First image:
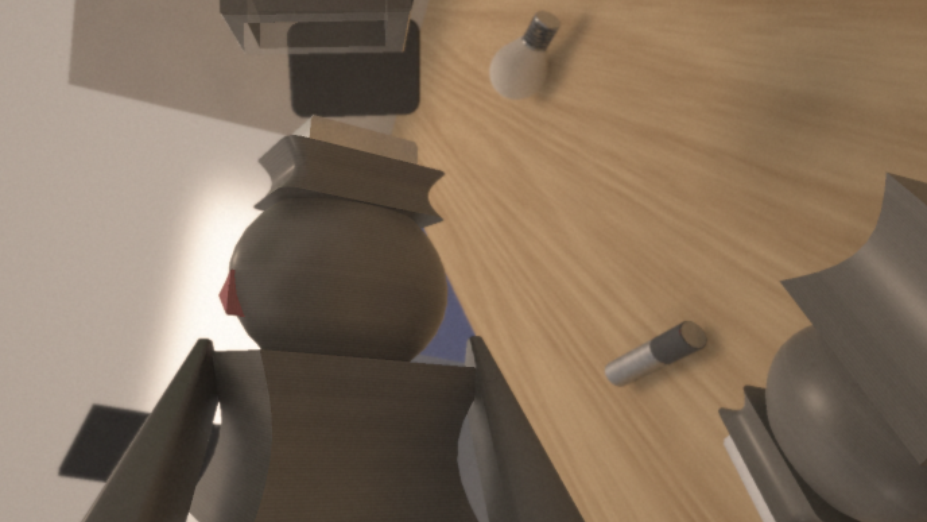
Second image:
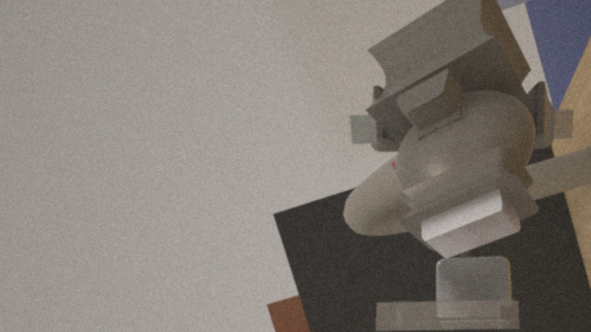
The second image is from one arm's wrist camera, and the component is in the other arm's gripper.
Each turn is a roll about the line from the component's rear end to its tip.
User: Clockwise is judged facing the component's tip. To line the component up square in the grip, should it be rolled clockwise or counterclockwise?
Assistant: clockwise

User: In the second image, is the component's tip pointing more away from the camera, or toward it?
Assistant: toward
